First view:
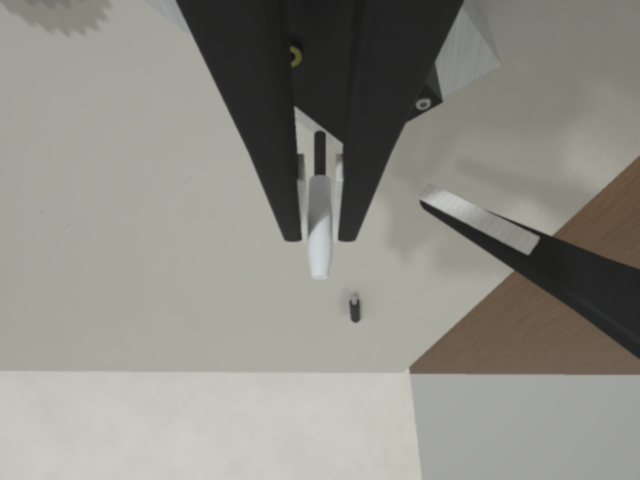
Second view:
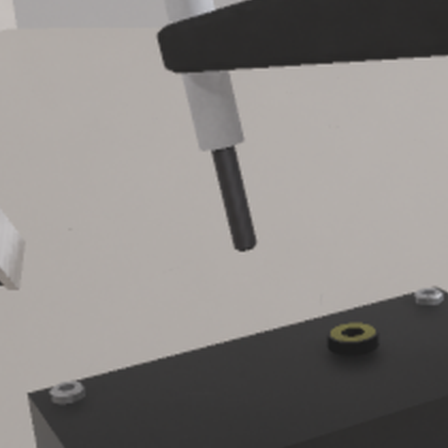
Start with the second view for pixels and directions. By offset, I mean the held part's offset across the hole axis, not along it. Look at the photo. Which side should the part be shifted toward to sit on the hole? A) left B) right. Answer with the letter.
B

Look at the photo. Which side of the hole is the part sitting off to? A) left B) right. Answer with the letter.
A

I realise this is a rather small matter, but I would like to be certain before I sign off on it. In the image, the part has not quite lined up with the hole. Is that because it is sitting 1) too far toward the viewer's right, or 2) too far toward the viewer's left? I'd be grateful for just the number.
2

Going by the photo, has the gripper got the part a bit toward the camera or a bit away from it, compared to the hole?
A bit toward the camera, 5 mm.

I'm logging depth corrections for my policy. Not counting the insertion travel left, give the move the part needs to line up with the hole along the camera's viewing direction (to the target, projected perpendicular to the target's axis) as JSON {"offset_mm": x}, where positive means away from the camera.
{"offset_mm": 5}

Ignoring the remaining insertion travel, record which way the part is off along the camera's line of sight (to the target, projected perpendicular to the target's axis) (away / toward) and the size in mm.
Toward, 5 mm

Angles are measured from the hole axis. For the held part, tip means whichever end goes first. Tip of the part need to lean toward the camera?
No

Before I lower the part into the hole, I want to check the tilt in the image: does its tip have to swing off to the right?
No

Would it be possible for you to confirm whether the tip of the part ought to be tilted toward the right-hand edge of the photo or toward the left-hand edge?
It ought to be tilted toward the left-hand edge.
